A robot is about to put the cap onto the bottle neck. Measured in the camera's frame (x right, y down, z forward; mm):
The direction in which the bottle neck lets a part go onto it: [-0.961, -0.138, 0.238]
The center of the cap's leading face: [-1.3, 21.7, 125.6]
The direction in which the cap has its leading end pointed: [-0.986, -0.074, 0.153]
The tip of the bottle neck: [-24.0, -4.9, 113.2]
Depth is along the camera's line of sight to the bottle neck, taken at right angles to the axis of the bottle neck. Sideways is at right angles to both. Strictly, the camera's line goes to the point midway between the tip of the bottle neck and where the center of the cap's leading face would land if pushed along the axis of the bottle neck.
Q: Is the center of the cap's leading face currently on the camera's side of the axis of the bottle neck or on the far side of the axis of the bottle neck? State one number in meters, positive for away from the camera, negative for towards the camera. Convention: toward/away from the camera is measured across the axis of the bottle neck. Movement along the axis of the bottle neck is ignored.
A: 0.0203
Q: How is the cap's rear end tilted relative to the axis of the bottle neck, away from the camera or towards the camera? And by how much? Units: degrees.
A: 5 deg away
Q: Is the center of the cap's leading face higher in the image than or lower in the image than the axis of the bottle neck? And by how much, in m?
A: 0.0215 m lower
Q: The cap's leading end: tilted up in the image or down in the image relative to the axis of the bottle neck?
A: down
